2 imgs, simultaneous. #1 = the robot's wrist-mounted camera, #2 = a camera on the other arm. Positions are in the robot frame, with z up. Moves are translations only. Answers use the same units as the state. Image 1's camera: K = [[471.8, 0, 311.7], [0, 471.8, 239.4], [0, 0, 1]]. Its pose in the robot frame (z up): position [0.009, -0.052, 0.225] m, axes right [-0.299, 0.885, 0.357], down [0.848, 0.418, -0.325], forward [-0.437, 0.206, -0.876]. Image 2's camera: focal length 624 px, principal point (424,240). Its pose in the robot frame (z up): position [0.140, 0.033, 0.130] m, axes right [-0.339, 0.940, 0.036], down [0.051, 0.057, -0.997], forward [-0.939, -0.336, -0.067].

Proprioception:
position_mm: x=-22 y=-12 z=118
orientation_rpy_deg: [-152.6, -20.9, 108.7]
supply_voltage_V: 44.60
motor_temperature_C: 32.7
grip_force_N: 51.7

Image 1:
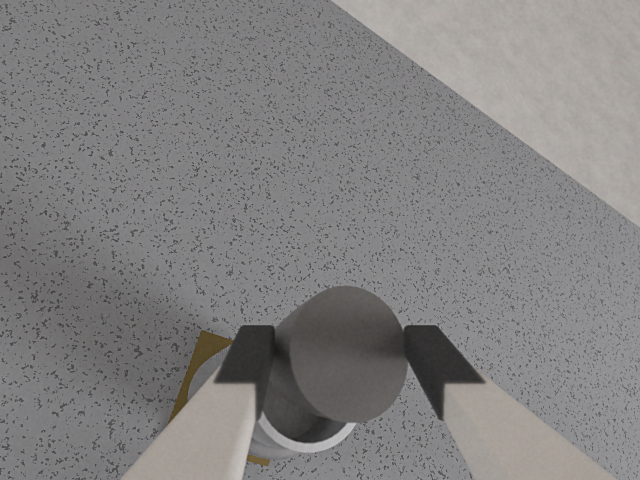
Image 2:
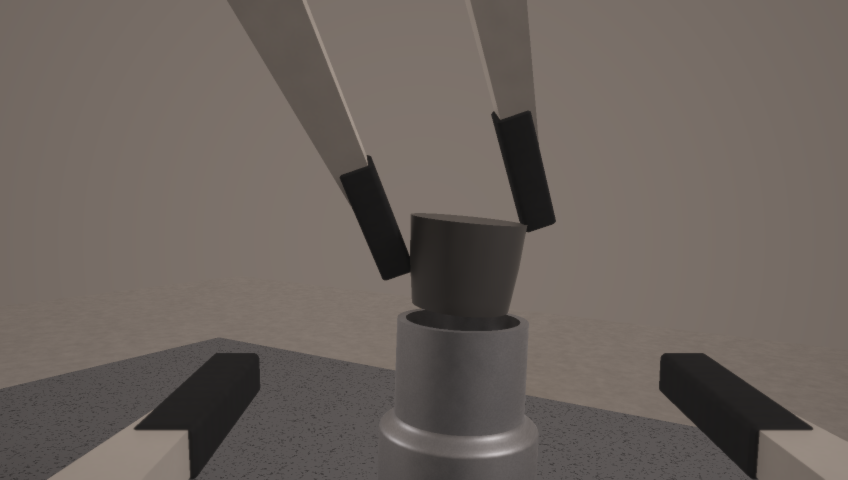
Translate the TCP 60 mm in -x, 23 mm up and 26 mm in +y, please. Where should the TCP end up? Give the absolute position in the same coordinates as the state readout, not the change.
x=-82 y=14 z=141

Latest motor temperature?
32.7 C
